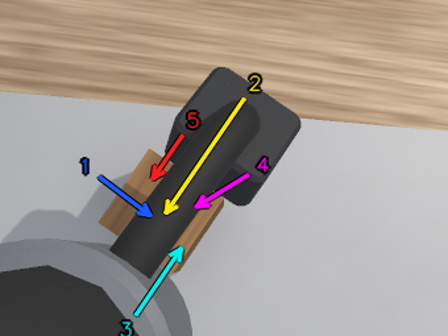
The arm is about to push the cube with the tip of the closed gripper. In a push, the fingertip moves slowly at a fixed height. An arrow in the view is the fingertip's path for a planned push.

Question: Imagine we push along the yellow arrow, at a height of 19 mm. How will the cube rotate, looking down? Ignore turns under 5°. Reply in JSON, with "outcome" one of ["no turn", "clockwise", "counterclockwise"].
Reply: {"outcome": "no turn"}
